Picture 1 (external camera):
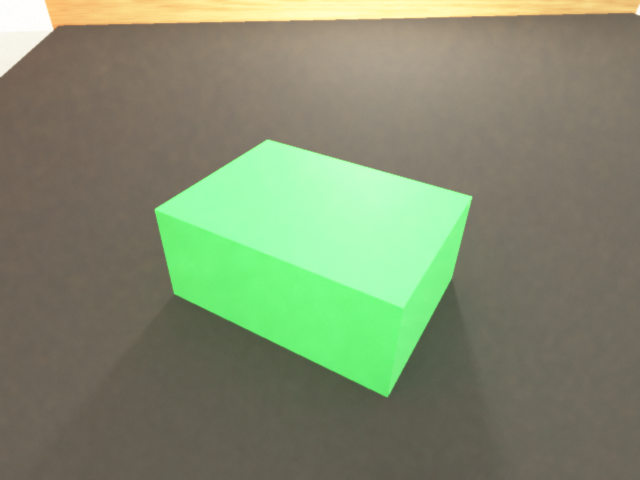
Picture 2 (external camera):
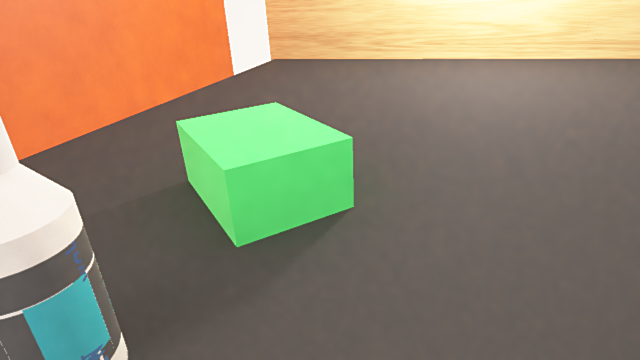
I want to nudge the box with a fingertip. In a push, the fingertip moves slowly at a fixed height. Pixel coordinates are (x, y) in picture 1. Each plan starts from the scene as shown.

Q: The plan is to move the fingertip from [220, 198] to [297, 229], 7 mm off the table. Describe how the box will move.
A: It slides, and turns clockwise by about 15° (seen from above).

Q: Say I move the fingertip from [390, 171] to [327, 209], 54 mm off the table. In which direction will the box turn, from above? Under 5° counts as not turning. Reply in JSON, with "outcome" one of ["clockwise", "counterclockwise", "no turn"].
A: {"outcome": "no turn"}

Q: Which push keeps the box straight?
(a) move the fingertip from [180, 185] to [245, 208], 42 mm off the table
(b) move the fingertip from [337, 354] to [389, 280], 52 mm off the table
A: (a)

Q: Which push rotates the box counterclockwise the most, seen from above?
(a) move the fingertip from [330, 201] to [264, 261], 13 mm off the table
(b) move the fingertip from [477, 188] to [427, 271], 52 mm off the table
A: (a)
